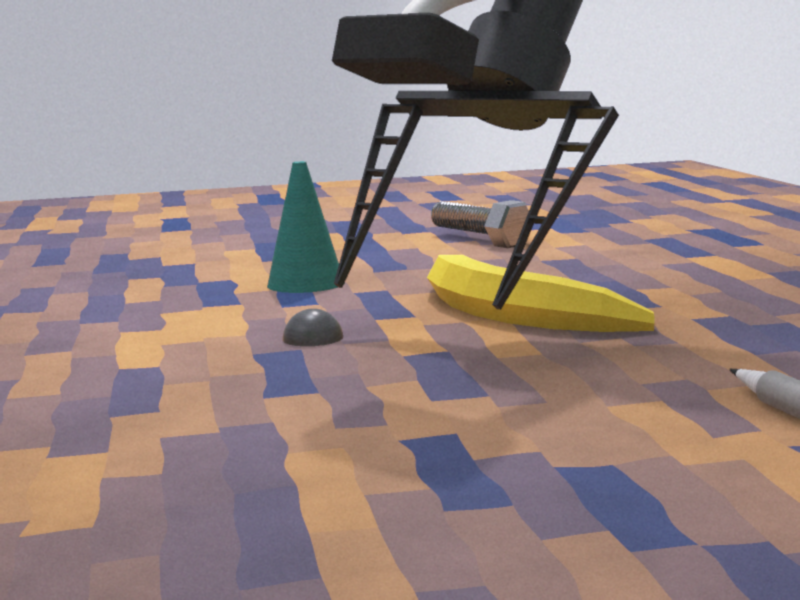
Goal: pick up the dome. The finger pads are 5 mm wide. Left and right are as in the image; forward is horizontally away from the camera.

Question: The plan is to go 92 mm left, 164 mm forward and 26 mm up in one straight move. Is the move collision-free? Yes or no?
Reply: Yes
